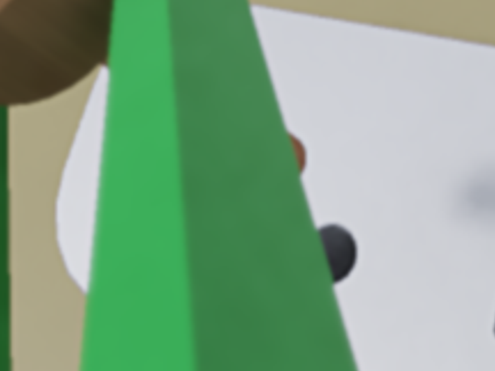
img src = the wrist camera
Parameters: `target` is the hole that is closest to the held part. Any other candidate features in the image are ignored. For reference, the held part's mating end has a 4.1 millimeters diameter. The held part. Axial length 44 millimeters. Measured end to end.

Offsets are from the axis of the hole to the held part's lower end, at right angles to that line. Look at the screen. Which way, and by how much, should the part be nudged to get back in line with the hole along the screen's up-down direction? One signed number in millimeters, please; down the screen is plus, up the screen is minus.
+2 mm
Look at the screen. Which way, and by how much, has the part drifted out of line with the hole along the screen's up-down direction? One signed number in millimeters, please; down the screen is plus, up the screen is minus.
-2 mm
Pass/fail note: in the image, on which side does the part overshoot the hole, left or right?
Right
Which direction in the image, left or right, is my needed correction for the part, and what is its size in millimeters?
Left, 2 mm
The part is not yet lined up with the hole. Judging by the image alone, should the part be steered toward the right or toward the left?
Toward the left
